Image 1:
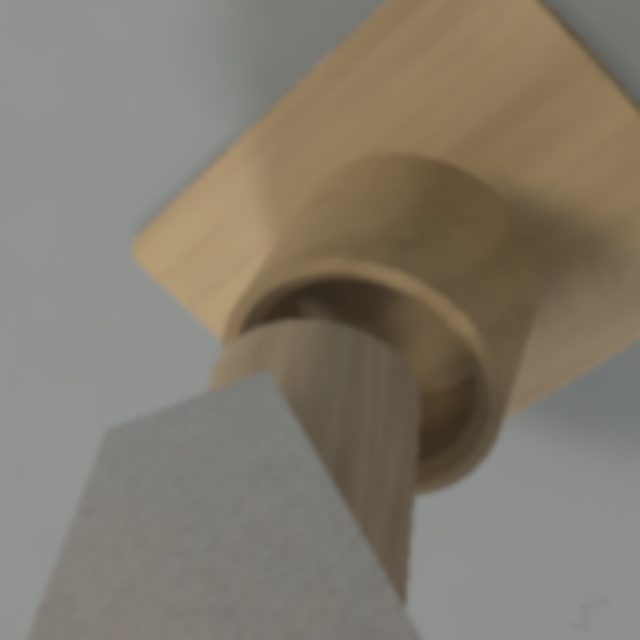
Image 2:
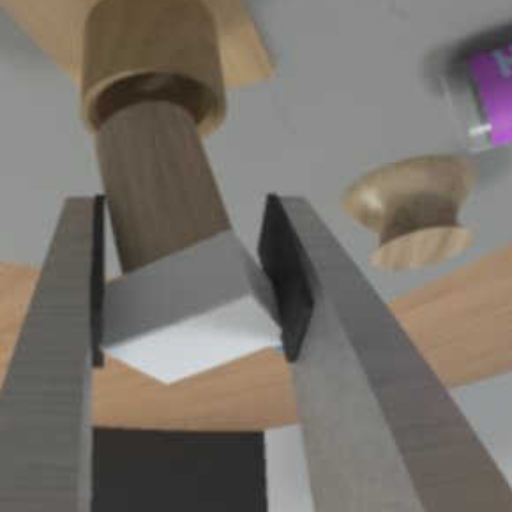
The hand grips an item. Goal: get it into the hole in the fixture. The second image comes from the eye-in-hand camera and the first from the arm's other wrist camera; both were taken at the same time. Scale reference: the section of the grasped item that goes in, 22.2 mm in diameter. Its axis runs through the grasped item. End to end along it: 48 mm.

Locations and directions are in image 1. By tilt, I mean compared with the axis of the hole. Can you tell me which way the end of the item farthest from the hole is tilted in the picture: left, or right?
Right
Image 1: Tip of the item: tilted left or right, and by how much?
Left by 14°
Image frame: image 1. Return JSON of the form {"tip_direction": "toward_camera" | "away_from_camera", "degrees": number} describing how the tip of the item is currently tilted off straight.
{"tip_direction": "toward_camera", "degrees": 2}
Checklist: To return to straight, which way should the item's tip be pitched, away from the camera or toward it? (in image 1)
The tip should be pitched 2° away from the camera.
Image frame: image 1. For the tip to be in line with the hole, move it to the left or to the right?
Right
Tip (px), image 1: (314, 398)
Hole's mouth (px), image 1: (359, 385)
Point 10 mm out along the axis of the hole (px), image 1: (331, 444)
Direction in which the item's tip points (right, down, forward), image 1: [0.20, -0.76, 0.62]
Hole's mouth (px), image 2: (153, 113)
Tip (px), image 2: (145, 138)
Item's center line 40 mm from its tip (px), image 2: (192, 304)
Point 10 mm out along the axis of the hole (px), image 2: (155, 153)
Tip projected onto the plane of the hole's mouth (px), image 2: (144, 122)
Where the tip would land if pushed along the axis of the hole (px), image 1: (326, 375)
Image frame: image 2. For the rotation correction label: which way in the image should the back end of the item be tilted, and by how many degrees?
Left, 11°
